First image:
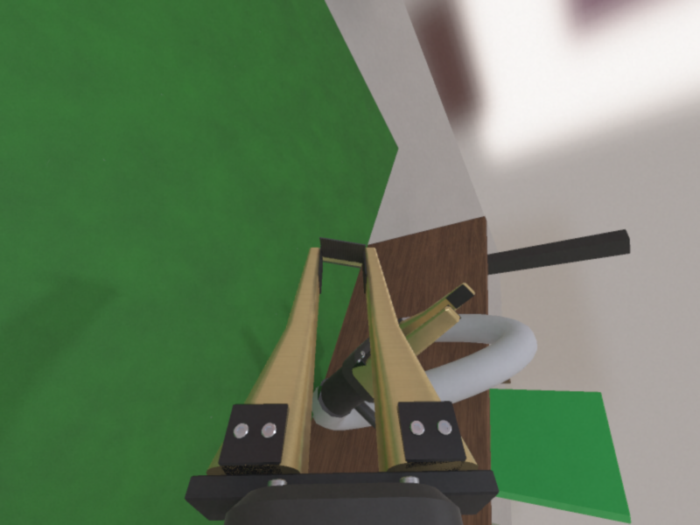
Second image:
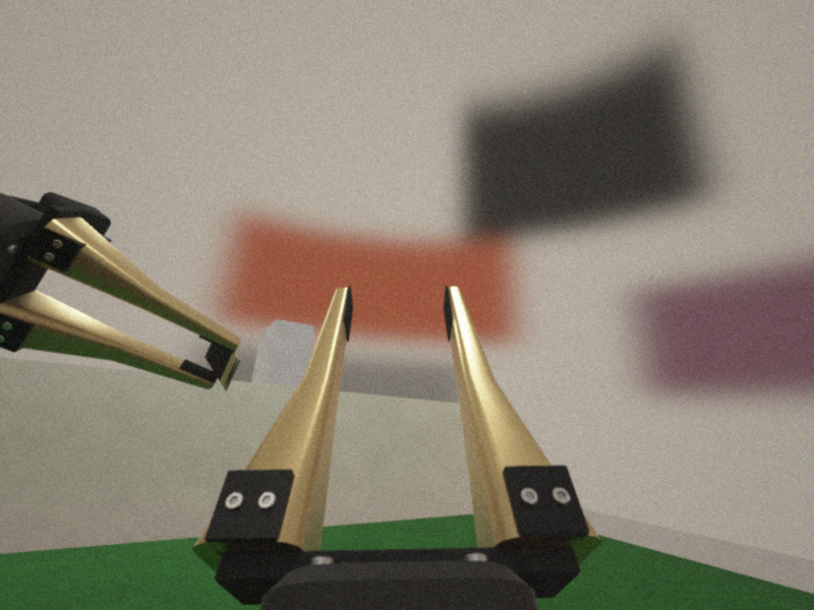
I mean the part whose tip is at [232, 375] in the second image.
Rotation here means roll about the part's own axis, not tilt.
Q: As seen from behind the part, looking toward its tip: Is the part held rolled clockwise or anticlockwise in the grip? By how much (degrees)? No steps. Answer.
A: clockwise, 10°
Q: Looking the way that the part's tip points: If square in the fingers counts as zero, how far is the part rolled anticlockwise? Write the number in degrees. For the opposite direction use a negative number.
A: -10
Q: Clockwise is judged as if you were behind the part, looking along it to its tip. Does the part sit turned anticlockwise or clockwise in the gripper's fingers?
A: clockwise
